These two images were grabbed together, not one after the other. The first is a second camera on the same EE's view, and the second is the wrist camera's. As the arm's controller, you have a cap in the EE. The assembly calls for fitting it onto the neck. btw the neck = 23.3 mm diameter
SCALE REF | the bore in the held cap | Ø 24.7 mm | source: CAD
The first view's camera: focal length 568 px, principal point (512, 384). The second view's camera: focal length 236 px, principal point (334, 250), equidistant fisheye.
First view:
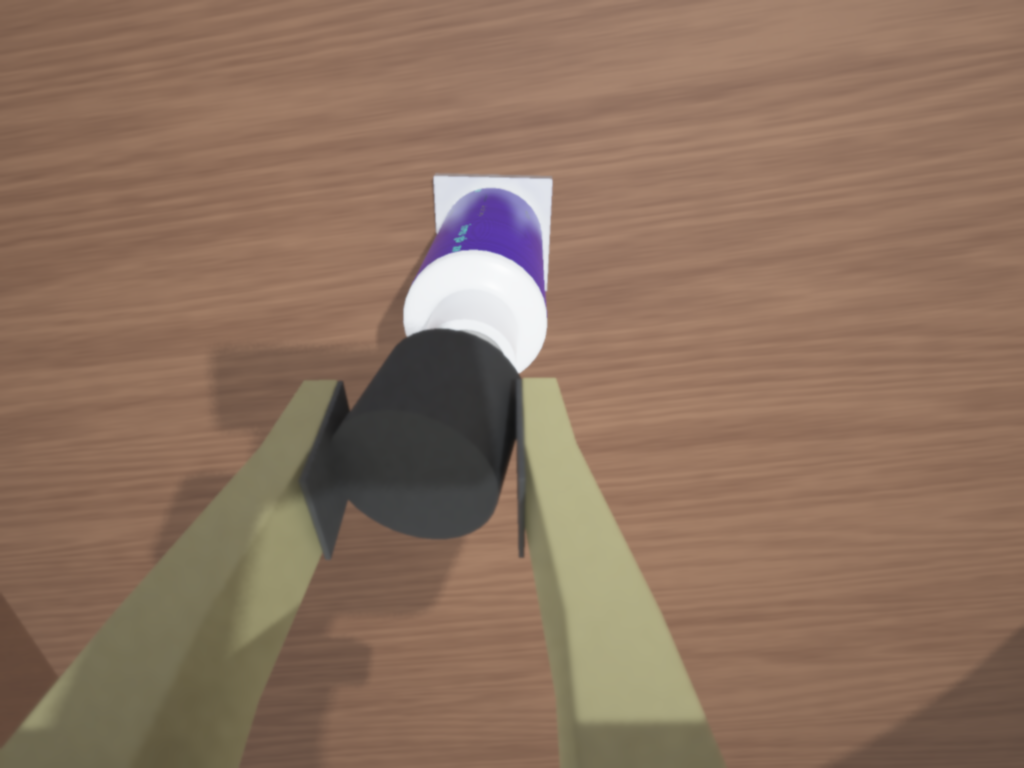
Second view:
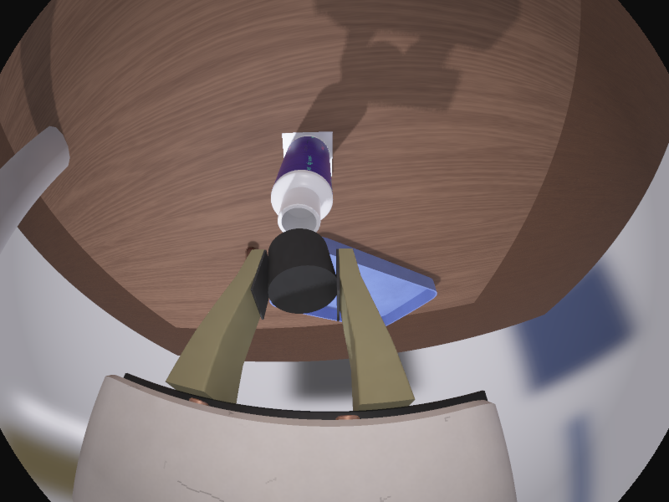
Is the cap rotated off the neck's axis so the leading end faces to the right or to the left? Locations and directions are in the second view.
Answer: left

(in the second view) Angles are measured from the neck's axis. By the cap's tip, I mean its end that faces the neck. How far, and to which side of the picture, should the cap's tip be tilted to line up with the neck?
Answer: 8° to the right

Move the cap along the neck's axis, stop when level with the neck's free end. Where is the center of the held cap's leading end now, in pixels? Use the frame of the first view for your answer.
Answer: (464, 347)

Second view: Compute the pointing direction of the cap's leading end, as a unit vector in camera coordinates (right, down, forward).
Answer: [-0.21, -0.62, 0.76]

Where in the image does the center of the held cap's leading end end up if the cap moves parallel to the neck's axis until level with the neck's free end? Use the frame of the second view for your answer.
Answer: (300, 229)

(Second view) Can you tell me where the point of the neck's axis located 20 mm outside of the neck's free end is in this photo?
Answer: (296, 247)

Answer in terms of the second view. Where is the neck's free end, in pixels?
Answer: (298, 222)

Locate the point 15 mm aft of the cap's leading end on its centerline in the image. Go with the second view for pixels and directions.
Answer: (301, 274)

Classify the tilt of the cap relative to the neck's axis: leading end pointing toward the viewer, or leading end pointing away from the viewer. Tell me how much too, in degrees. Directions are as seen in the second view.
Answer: 6° away

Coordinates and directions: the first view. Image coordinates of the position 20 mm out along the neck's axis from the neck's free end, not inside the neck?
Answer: (456, 413)

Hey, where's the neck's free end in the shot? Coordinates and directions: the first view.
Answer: (466, 365)

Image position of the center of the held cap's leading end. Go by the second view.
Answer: (298, 253)

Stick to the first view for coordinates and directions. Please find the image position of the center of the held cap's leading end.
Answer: (454, 390)

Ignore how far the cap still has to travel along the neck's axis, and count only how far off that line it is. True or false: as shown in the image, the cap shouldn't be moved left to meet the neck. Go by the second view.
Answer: False

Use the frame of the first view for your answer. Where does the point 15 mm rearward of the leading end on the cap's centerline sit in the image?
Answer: (431, 438)

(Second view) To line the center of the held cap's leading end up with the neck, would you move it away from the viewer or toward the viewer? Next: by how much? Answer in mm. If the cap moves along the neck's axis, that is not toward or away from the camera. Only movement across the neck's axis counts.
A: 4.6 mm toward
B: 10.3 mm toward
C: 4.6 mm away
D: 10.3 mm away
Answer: A

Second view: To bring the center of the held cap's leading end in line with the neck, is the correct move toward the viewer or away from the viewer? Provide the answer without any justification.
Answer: toward

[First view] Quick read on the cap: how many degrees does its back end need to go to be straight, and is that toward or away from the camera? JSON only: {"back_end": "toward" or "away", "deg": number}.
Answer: {"back_end": "toward", "deg": 7}

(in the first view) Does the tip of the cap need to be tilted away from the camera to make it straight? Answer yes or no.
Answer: yes

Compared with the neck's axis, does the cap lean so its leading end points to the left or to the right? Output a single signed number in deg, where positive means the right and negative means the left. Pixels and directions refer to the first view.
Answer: 8
